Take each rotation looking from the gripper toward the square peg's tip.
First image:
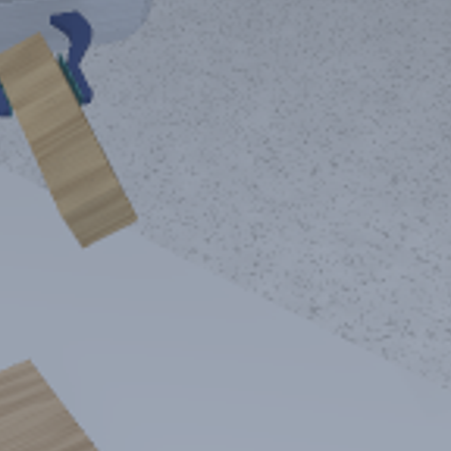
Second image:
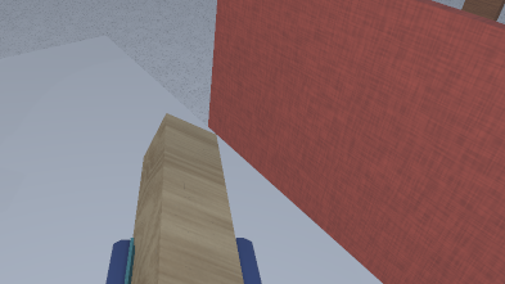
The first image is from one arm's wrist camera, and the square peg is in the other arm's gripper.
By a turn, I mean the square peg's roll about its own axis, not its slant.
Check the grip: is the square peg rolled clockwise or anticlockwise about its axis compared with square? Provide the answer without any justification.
clockwise
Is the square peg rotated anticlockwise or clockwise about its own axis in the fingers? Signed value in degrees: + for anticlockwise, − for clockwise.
-27
